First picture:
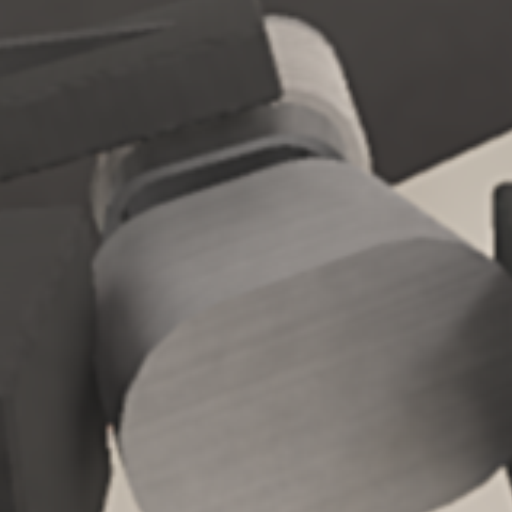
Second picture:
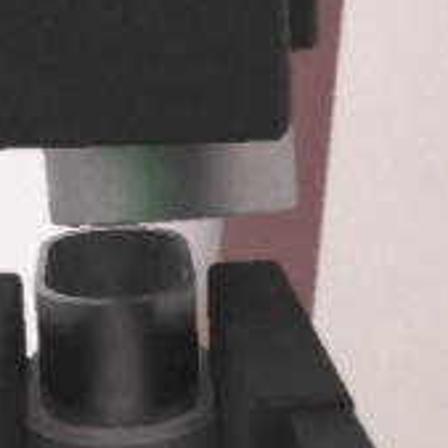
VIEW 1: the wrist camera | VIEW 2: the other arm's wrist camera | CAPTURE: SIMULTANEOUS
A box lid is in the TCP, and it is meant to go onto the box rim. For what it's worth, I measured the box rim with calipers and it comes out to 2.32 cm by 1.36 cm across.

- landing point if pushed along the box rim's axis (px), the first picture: [252, 274]
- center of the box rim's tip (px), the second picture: [114, 260]
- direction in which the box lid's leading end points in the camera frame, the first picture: [-0.31, -0.21, 0.93]
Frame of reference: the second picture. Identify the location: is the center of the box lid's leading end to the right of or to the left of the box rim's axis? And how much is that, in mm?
5.2 mm right
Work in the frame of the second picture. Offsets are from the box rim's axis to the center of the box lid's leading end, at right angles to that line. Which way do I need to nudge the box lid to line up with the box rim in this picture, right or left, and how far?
Left, 5.2 mm
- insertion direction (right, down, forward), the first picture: [-0.13, -0.31, 0.94]
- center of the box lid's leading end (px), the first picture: [253, 291]
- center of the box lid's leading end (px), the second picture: [171, 211]
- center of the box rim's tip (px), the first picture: [233, 223]
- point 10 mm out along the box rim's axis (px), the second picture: [109, 148]
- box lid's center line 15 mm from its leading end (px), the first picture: [294, 345]
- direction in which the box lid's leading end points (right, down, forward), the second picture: [0.08, 0.99, 0.12]
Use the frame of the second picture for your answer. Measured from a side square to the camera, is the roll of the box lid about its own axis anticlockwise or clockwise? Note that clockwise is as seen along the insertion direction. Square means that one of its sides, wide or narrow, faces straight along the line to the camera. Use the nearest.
anticlockwise
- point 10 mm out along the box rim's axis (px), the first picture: [235, 264]
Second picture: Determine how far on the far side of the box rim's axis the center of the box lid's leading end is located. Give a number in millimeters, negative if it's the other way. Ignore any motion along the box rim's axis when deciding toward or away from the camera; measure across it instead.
0.3
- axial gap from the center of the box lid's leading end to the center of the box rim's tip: 4.2 mm
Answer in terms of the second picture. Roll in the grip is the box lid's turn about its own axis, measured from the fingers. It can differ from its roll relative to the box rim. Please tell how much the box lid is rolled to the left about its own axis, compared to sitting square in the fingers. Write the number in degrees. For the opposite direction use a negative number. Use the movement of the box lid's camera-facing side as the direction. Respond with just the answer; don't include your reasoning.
-13.1
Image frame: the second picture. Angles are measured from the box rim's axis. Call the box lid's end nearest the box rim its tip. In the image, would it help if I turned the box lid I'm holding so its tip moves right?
No
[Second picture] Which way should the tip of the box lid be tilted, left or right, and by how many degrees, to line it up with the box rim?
Left, 2.8 degrees
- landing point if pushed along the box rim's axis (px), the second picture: [173, 257]
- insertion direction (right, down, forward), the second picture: [0.02, 0.95, 0.31]
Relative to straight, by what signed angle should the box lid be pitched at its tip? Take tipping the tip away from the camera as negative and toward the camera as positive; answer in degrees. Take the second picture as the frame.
-11.7°
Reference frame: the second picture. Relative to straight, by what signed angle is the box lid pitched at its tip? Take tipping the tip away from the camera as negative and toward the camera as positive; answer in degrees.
+11.7°
